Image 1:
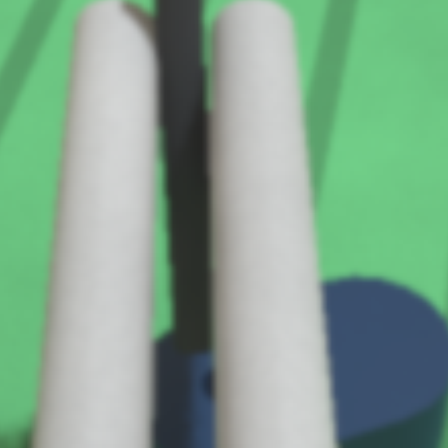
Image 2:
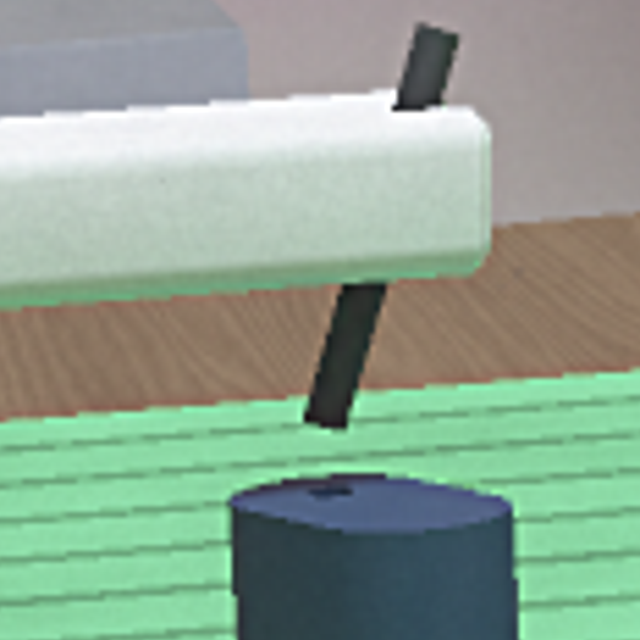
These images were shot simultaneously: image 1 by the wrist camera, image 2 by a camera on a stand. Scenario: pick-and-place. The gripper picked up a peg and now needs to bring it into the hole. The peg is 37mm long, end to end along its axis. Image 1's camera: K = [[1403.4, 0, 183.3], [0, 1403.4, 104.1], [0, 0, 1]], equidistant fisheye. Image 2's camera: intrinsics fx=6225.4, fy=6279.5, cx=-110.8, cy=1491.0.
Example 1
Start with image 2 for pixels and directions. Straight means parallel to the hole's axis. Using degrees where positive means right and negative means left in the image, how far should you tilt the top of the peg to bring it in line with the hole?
-20°
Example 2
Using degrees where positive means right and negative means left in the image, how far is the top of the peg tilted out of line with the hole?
20°
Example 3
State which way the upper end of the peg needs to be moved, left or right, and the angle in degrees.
Left, 20 degrees
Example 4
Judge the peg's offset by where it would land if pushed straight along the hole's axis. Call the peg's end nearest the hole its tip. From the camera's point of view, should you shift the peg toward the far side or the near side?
The near side
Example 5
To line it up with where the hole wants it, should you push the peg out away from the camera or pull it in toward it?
Pull in
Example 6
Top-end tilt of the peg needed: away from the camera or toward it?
The top end needs tilting 7° toward the camera.
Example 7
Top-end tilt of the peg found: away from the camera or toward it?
The top end is tilted 7° away from the camera.
